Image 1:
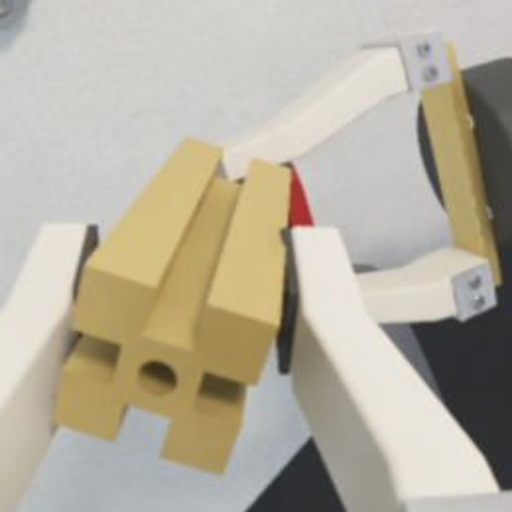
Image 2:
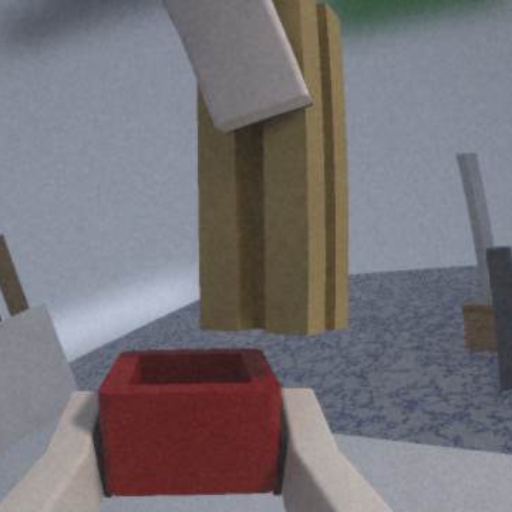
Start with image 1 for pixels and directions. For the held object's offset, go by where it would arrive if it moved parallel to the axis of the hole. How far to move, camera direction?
22.5 mm away from the camera.
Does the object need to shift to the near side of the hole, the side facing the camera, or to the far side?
far
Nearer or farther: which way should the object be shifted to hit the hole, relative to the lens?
Farther
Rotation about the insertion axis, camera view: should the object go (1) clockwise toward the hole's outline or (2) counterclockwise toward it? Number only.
2
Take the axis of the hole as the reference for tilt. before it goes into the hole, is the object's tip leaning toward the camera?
yes
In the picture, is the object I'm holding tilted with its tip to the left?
No
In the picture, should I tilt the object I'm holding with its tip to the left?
Yes
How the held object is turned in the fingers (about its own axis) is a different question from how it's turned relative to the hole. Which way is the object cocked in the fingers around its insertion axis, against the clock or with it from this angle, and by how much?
With the clock, 15.0°
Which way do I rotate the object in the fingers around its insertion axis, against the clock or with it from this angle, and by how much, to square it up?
Against the clock, 15.0°
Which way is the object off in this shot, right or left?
It's off to the left.
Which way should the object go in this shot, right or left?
It should go right.
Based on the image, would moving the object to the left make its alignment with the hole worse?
Yes
